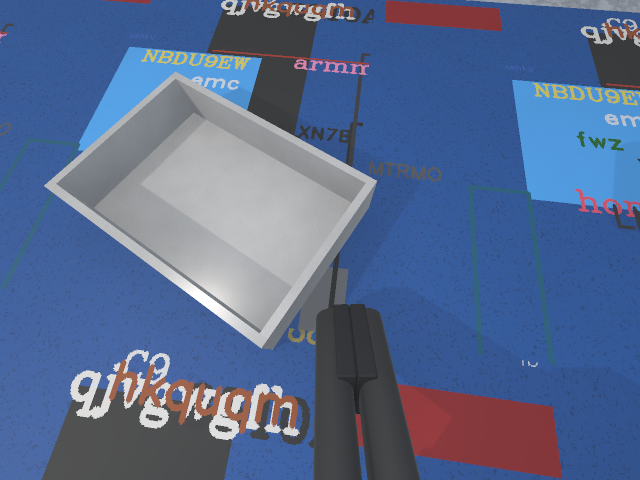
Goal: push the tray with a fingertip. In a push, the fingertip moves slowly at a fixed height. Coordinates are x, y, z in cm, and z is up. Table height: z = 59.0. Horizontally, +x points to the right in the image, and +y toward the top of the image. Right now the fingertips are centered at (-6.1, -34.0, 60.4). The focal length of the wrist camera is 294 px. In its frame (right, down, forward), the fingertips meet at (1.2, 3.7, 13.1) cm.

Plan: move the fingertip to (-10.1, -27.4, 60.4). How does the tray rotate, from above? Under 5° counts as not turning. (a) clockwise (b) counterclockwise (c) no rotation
b

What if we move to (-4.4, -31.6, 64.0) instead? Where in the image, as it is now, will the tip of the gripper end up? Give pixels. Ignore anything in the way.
(398, 244)

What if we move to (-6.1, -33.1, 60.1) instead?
(346, 303)

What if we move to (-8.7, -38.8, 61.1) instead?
(282, 459)
